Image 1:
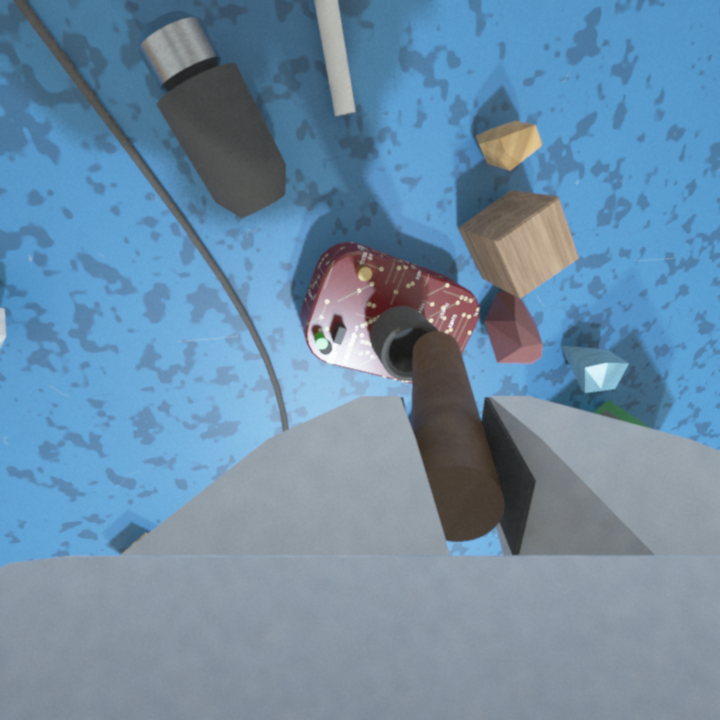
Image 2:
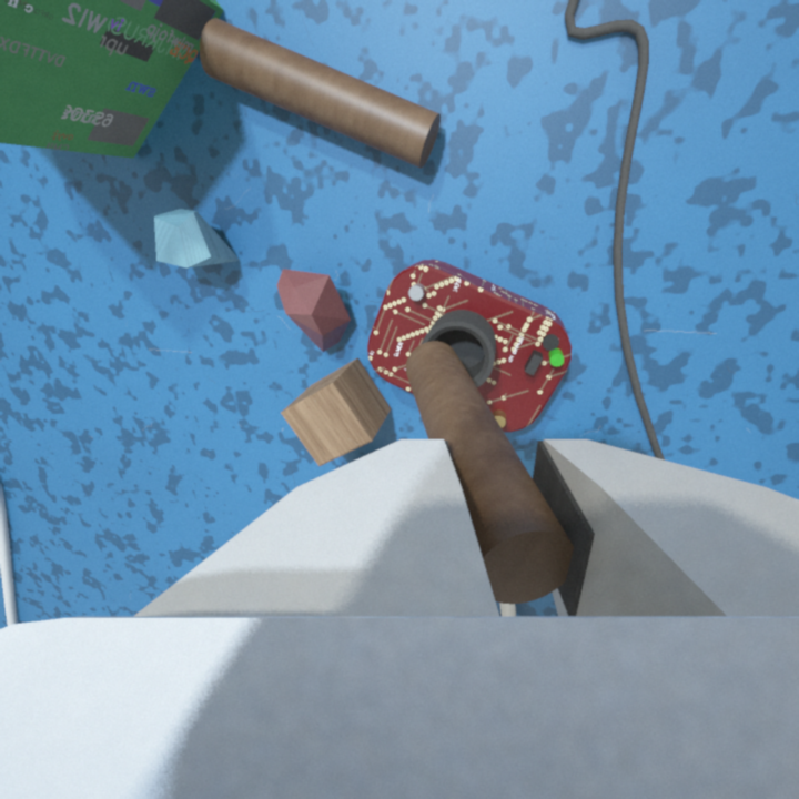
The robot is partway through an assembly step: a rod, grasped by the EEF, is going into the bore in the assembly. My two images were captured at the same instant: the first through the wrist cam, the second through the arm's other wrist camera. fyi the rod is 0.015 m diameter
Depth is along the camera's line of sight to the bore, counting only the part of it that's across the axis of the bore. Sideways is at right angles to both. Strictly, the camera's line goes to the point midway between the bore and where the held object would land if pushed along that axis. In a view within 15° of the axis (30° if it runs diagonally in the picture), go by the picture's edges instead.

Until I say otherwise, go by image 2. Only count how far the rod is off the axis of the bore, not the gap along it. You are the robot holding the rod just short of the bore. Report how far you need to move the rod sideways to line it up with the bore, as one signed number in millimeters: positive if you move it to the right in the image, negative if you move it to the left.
+5.3 mm
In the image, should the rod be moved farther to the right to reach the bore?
Yes
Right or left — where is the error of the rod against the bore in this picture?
Left
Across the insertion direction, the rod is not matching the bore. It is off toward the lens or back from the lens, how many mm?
Back from the lens, 3.2 mm.
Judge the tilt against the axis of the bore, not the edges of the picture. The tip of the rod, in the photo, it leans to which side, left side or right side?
left
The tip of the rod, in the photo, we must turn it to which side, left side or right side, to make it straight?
right
